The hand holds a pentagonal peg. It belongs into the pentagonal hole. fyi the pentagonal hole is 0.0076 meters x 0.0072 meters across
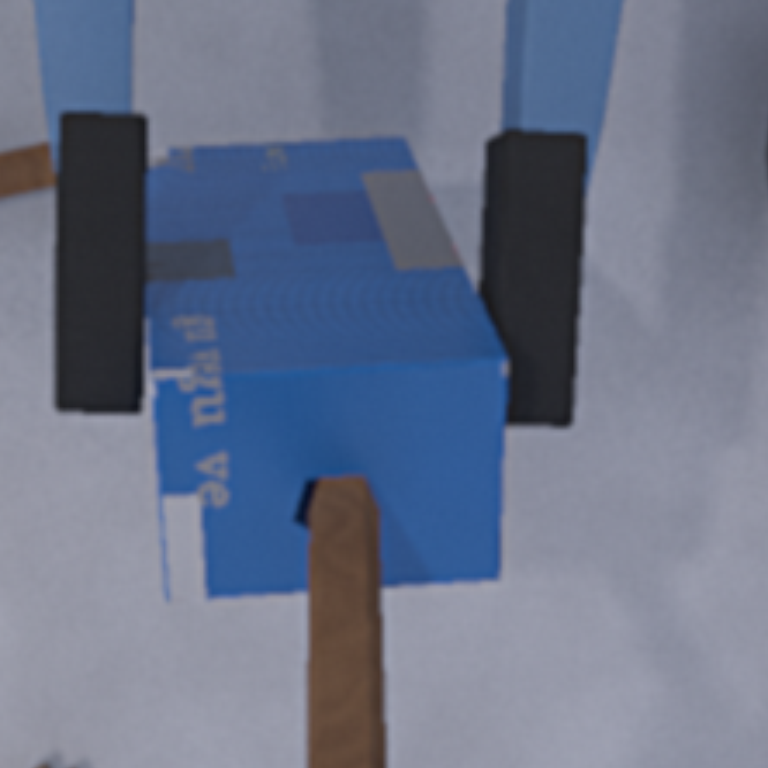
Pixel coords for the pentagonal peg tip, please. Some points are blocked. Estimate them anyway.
(343, 500)

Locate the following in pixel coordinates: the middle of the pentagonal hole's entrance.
(330, 507)

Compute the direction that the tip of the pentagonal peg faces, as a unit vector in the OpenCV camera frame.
[0.00, -0.65, 0.76]

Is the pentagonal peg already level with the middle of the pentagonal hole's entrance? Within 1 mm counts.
yes

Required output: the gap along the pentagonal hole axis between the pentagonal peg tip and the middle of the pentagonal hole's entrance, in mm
0.7 mm

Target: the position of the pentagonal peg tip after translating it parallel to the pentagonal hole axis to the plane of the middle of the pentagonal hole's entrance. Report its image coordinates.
(343, 497)

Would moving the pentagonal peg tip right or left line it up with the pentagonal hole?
left

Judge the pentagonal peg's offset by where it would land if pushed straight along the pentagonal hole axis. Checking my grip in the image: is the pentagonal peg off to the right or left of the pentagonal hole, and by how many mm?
Right, 1.4 mm

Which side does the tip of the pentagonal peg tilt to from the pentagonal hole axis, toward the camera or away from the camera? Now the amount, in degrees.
toward, 7°

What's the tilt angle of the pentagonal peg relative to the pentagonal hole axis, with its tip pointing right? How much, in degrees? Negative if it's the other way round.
7

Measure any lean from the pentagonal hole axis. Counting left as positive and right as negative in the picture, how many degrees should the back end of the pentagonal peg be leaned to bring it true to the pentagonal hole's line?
-7°

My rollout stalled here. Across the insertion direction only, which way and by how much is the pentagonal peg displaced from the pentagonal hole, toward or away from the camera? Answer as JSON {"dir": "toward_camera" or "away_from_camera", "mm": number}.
{"dir": "toward_camera", "mm": 0.7}
